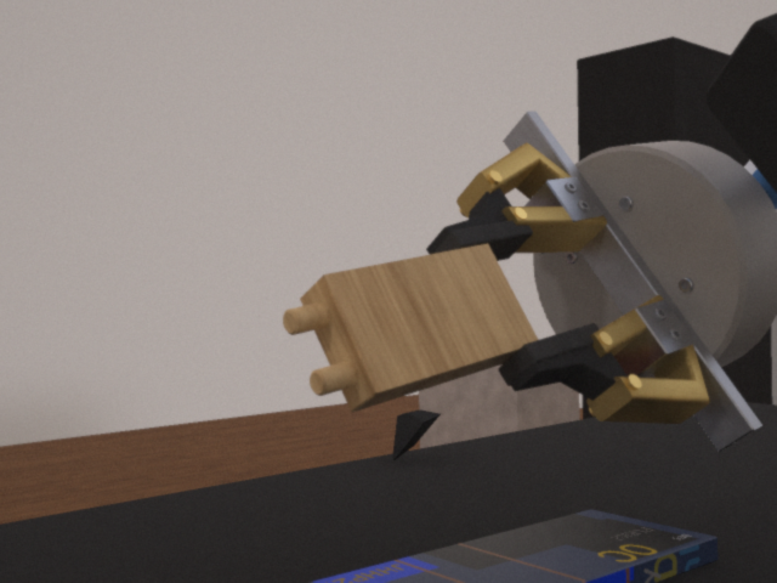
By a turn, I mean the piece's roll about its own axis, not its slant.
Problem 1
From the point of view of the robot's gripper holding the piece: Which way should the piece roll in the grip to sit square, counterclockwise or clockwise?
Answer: Clockwise
